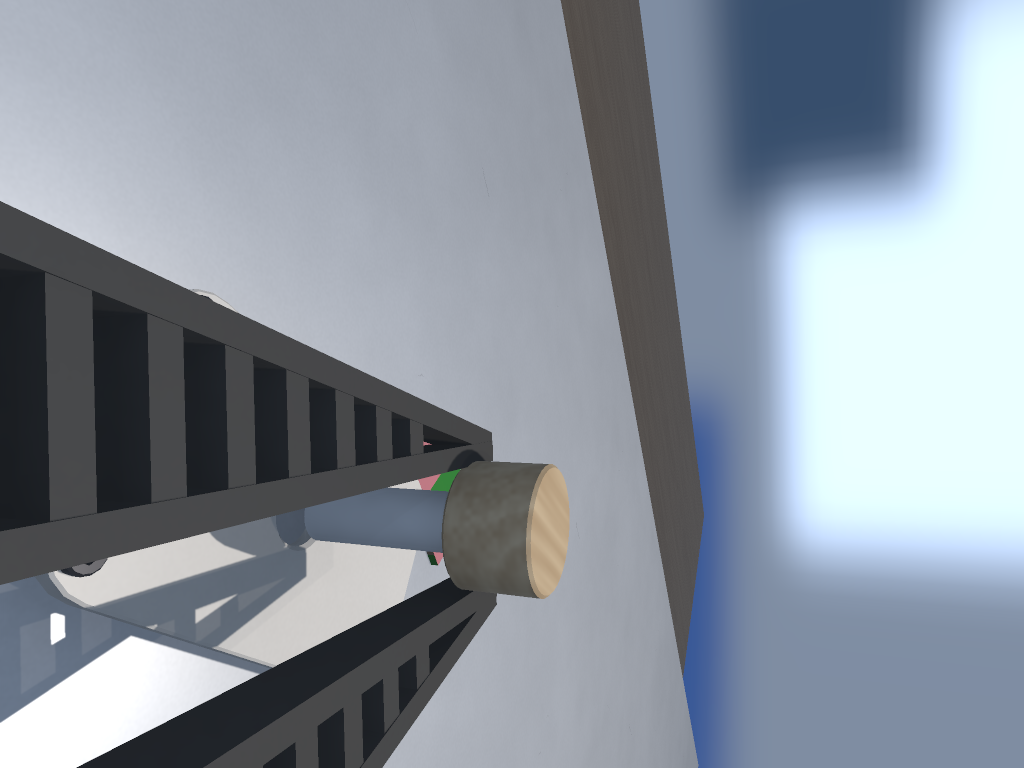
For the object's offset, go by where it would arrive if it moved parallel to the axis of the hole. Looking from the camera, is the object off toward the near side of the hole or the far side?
Far side
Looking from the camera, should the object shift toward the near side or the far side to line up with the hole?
Near side
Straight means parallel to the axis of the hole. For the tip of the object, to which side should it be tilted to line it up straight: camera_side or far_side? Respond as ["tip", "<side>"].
["tip", "far_side"]
